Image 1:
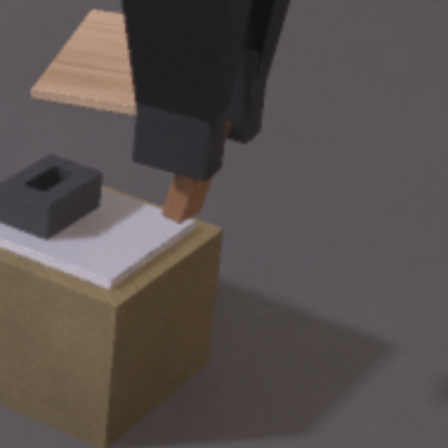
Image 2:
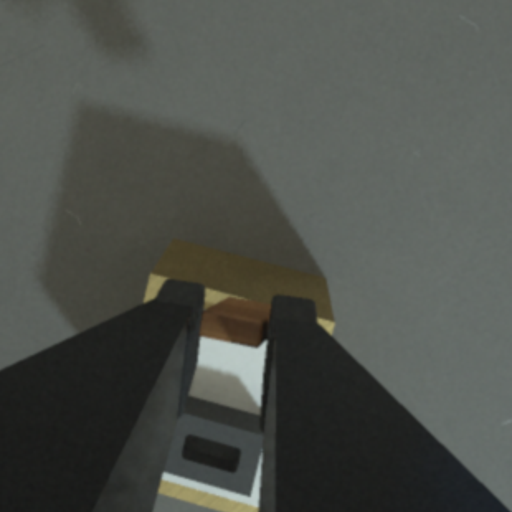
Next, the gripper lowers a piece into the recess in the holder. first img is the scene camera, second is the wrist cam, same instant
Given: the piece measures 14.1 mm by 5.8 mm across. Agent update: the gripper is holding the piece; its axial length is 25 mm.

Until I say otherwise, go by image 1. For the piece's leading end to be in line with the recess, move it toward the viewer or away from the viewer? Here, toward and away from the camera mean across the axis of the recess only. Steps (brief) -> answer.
Image 1: leading end at (180,214), recess at (49,178)
Image 2: leading end at (252,312), recess at (211,453)
Let g be the gap along the axis, d the offset away from image 1's camera, and s the offset to the right in image 1
s ≈ 33.5 mm
In image 1 it looks -6.6 mm out along the axis: 0.9 g + 0.44 d - 0.02 s = -6.6
In image 2 it looks 3.6 mm across the axis (right is positive): -0.88 d - 0.47 s = 3.6
Solving: g = 4.2 mm, d = -22.0 mm
Final answer: Away
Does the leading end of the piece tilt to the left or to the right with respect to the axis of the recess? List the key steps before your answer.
Leading end at (180,214)
10 mm back along its center line: (193,177)
If it were straight, that would be at (184,177)
The difference has a component of 9.2 px to the right
At about 4.12 px/mm, that's 9.2 / 4.12 = 2.2 mm
Its tail end leans asin(2.2 / 10) = 13° that way, so its leading end points to the left
Final answer: Left
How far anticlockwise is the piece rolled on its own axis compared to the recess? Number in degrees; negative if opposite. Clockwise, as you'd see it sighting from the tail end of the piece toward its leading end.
7
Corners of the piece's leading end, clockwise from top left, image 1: (162,215), (182,204), (199,212), (179,224)
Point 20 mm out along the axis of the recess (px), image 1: (54,107)
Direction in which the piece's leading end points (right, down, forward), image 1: [-0.29, 0.91, 0.29]
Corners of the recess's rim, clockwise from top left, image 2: (186,432), (242,449), (236,474), (180,458)
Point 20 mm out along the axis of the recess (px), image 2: (202,500)
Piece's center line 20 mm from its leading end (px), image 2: (234,325)
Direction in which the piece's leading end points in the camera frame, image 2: [0.25, 0.17, 0.95]
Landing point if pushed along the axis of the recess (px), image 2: (253,307)
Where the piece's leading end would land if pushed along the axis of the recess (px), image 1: (179,228)
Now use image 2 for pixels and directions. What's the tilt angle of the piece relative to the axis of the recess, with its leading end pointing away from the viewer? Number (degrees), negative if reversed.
9
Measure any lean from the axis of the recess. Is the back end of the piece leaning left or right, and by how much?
Left, 11°
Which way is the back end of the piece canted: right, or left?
It's canted left.
